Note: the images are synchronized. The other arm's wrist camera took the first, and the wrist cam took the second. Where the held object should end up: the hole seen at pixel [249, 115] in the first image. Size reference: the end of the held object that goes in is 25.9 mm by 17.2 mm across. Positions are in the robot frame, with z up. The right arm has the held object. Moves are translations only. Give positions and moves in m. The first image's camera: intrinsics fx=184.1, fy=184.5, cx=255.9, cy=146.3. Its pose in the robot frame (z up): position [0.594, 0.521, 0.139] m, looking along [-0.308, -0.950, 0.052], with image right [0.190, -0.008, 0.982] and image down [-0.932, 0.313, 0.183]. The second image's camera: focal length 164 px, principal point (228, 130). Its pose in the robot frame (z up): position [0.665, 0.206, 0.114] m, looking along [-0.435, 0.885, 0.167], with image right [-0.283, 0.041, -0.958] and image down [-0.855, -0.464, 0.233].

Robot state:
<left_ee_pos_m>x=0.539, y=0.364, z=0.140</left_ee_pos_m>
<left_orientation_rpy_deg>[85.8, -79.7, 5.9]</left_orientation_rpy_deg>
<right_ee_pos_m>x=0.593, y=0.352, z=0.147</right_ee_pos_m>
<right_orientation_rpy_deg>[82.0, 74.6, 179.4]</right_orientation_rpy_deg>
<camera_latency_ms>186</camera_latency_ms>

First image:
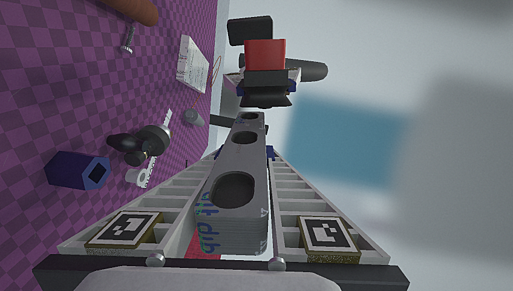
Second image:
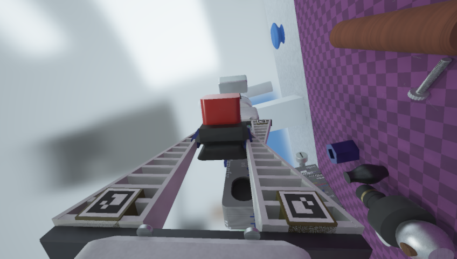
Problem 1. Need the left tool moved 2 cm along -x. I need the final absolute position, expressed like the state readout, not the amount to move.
x=0.519, y=0.364, z=0.140
